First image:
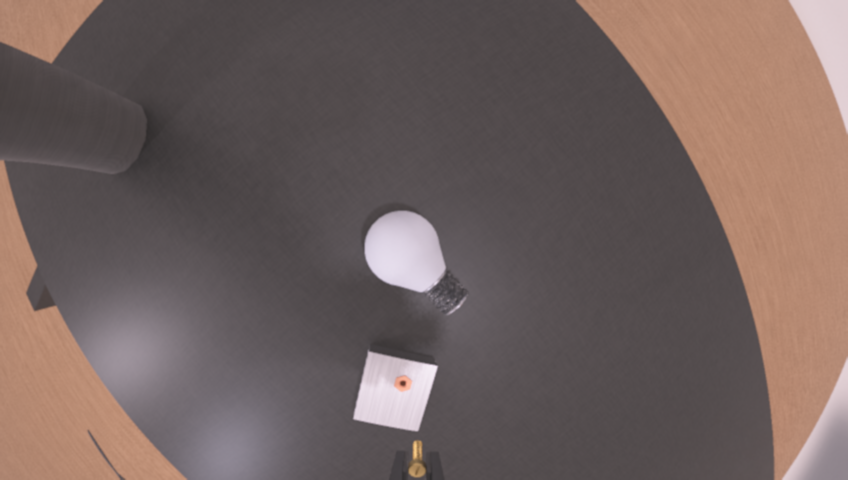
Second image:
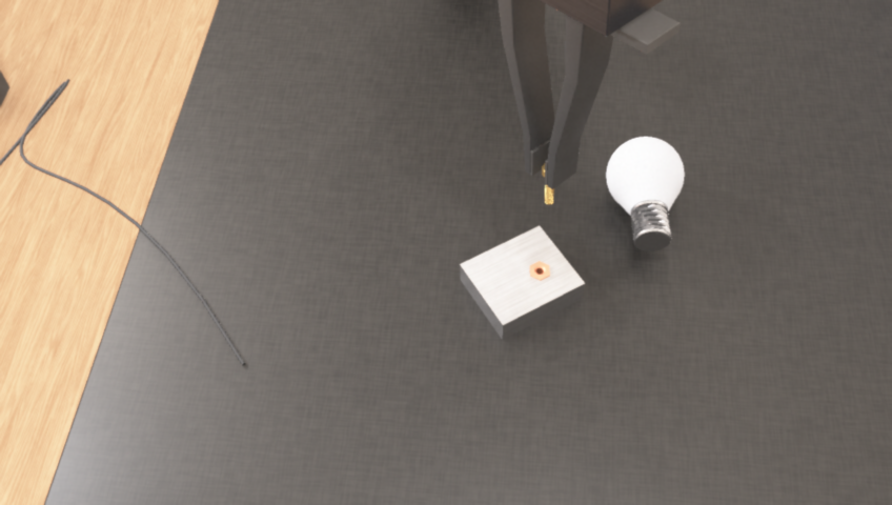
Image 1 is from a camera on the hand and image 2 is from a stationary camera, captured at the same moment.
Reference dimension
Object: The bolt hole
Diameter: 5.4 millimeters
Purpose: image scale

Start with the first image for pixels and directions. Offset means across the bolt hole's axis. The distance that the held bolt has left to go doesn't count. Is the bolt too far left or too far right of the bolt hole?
right
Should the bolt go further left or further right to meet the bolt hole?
left
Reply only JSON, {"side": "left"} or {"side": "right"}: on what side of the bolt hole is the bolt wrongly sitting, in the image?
{"side": "right"}
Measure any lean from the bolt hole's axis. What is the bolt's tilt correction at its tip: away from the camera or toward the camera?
The tip needs 4° toward the camera.
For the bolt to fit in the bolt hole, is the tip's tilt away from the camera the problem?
Yes
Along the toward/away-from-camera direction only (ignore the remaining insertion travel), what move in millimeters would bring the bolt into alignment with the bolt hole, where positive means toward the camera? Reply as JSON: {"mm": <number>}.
{"mm": 3.2}
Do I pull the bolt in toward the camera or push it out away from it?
Pull it in toward the camera, 3.2 mm.
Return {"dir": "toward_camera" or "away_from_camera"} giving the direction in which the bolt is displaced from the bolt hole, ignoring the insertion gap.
{"dir": "away_from_camera"}
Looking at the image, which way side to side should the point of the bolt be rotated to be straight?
Left
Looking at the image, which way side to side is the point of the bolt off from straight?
Right
